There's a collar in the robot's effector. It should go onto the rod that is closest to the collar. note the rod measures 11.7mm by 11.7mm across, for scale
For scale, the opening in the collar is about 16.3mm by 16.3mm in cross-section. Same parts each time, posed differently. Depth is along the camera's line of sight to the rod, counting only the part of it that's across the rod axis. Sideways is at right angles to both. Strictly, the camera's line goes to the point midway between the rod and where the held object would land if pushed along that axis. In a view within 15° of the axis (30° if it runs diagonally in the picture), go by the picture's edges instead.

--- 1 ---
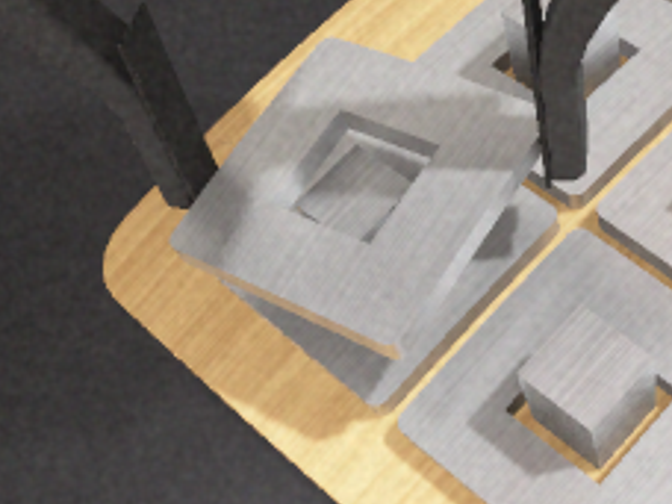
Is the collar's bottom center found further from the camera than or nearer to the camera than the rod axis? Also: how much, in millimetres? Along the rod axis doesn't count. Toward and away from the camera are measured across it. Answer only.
1 mm nearer
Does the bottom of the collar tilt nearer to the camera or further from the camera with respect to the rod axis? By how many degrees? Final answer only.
1.9 deg nearer

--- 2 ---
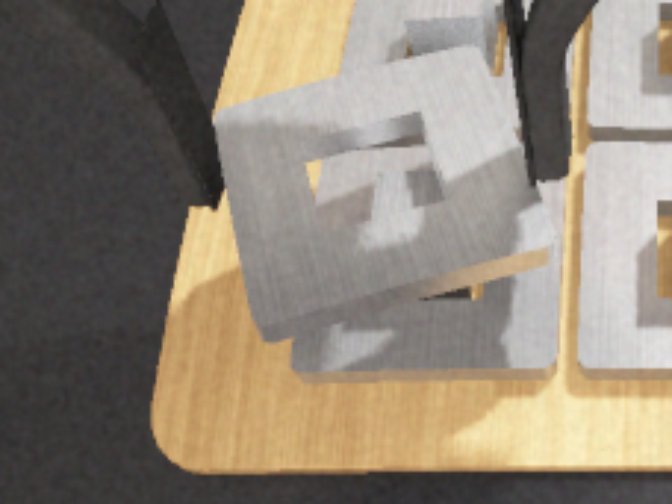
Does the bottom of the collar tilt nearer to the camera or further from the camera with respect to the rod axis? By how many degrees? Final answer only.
3.0 deg nearer

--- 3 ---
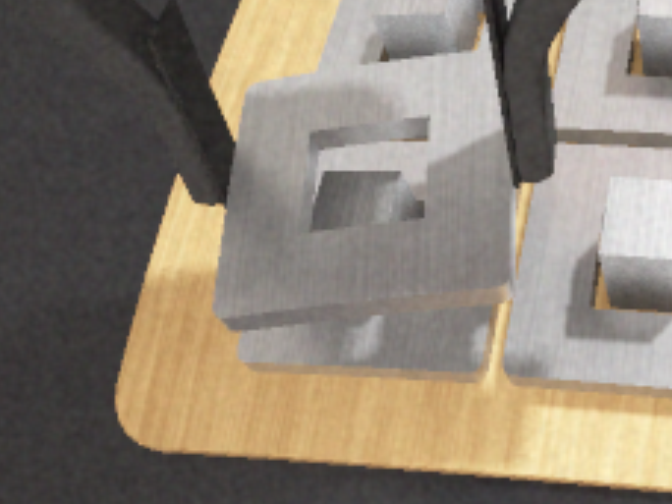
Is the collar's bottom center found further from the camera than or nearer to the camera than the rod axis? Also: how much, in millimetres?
3 mm nearer
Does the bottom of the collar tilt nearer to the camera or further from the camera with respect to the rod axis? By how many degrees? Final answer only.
0.7 deg nearer

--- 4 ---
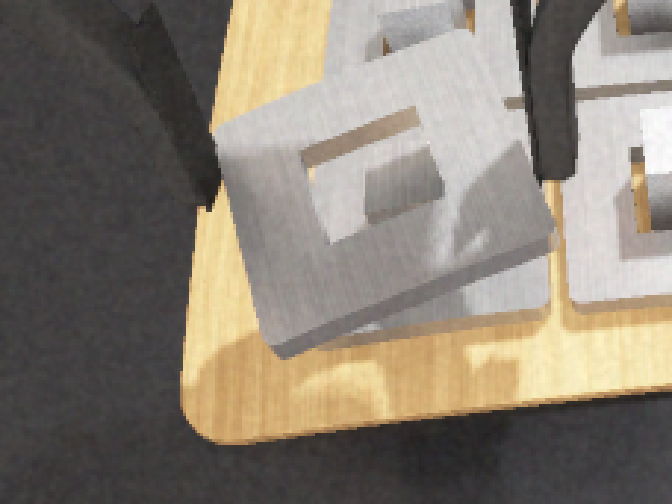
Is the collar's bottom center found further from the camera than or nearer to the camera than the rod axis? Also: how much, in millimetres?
10 mm nearer
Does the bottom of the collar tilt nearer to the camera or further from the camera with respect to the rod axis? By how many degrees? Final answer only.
1.2 deg further
